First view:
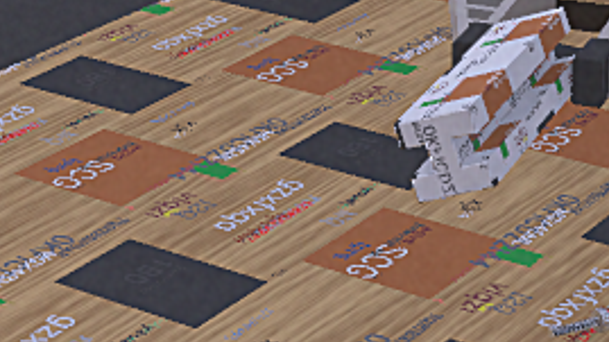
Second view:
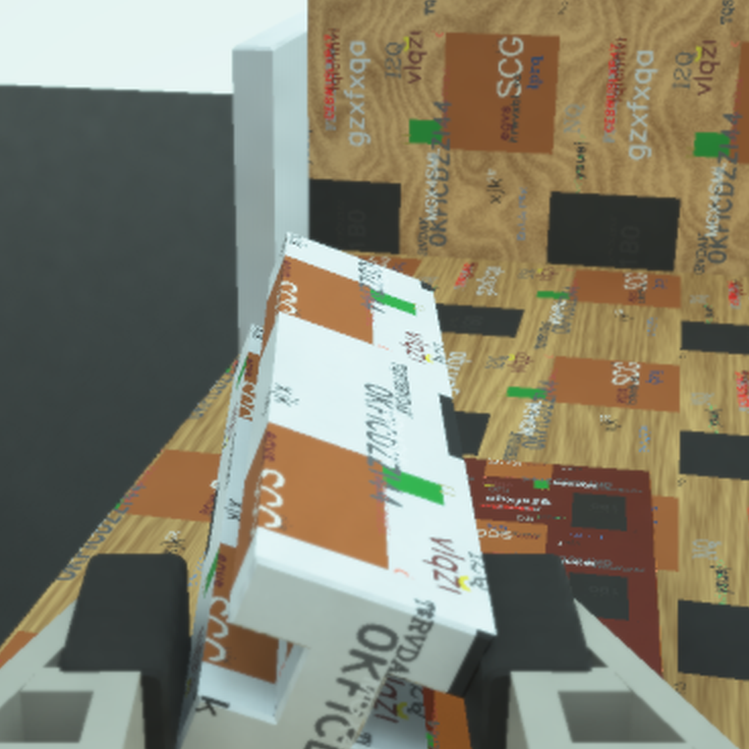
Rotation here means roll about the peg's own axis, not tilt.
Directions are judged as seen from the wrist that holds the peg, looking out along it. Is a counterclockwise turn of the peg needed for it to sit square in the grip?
Yes

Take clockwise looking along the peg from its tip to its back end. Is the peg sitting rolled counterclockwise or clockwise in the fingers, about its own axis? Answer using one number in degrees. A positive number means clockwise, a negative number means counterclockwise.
-21

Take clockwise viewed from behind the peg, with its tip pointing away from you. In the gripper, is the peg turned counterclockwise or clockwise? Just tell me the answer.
Clockwise

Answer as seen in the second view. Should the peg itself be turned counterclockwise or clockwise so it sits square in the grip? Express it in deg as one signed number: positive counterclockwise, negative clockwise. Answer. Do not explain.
21
